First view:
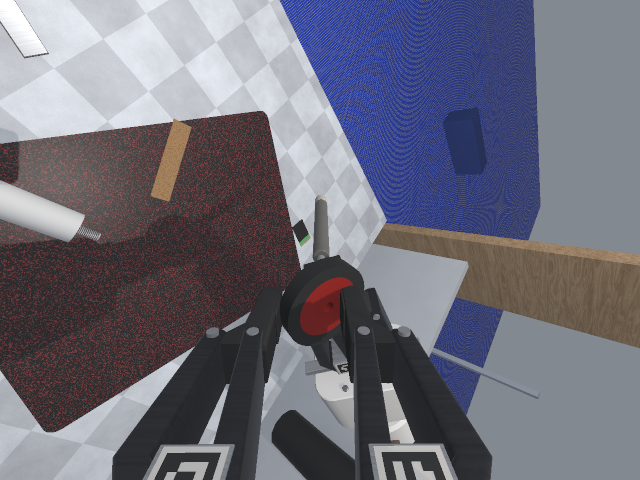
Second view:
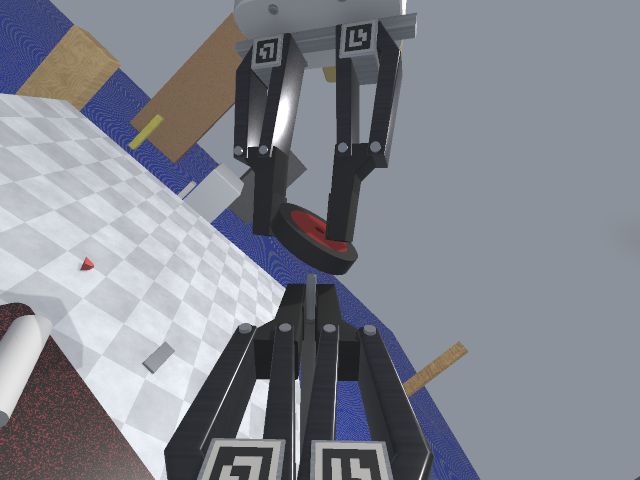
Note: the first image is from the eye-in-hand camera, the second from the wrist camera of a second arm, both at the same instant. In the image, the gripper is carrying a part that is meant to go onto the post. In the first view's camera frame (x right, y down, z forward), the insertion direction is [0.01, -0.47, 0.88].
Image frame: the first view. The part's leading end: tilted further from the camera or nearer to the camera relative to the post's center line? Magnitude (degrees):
0 degrees

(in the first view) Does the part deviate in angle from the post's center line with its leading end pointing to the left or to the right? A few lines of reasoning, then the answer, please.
Leading end at (318, 296)
10 mm back along its center line: (329, 307)
If it were straight, that would be at (318, 309)
The difference has a component of 11.2 px to the right
At about 1.98 px/mm, that's 11.2 / 1.98 = 5.7 mm
Its rear end leans asin(5.7 / 10) = 35° that way, so its leading end points to the left
=> left
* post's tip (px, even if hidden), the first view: (321, 280)
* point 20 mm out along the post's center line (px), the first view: (321, 303)
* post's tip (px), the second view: (311, 274)
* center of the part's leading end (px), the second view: (309, 245)
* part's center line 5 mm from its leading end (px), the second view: (314, 237)
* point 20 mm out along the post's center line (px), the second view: (312, 236)
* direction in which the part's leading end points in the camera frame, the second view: [-0.55, 0.78, 0.30]
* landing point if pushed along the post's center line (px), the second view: (309, 273)
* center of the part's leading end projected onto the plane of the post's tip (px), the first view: (318, 279)

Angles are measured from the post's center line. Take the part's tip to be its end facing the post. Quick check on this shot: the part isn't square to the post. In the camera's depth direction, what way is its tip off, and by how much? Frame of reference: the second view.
Away from the camera, 13°

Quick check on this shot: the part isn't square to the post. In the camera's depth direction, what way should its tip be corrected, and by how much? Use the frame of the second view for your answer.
Toward the camera, 13°
